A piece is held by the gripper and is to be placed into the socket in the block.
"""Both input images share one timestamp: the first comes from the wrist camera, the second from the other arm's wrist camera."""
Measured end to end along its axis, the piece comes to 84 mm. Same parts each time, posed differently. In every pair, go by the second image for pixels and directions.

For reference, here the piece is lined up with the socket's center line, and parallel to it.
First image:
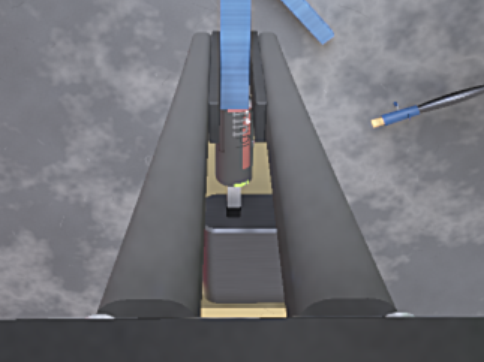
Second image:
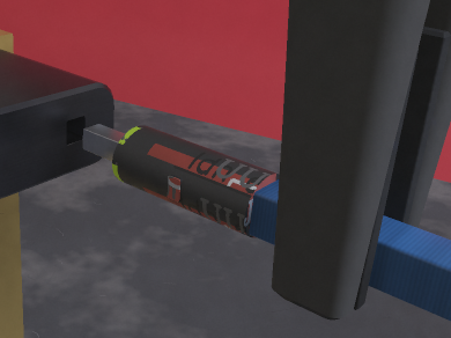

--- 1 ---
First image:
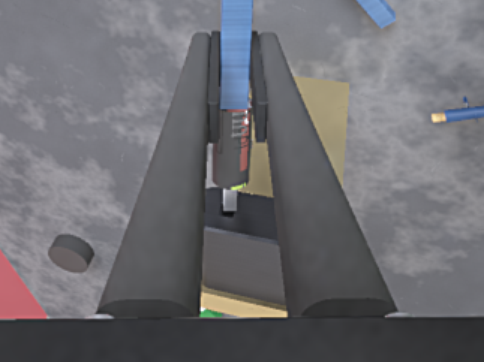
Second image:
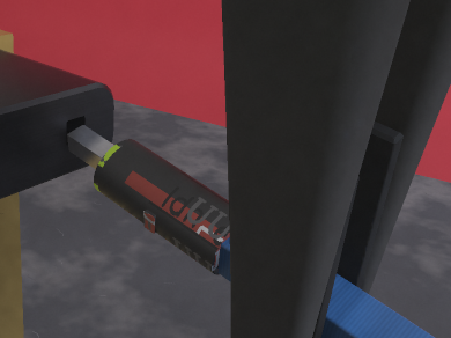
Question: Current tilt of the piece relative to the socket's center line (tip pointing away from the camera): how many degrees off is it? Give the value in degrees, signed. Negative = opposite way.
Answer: -5

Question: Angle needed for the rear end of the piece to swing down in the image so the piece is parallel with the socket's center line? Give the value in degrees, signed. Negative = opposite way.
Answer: -10

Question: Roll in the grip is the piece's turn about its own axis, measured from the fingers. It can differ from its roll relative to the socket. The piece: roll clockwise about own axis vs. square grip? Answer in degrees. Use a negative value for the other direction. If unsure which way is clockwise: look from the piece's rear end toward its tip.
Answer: -2

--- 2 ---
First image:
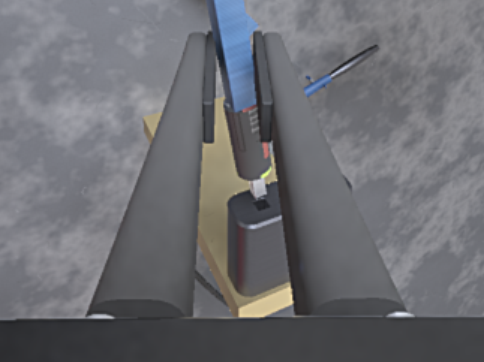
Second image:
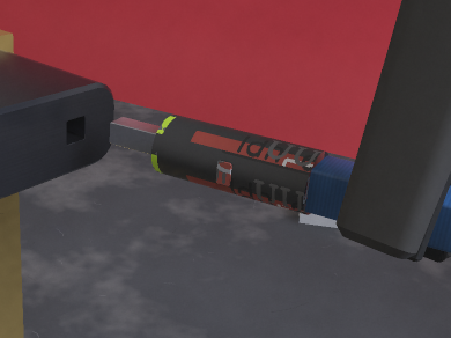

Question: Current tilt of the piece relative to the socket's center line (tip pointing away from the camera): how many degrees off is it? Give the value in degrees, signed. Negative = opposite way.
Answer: -8

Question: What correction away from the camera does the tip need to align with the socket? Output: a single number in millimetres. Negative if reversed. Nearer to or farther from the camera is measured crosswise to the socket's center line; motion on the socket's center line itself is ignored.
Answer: -1.2

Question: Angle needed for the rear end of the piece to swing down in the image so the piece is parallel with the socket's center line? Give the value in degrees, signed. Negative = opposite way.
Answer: 5

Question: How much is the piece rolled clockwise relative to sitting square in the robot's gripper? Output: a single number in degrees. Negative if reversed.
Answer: -23
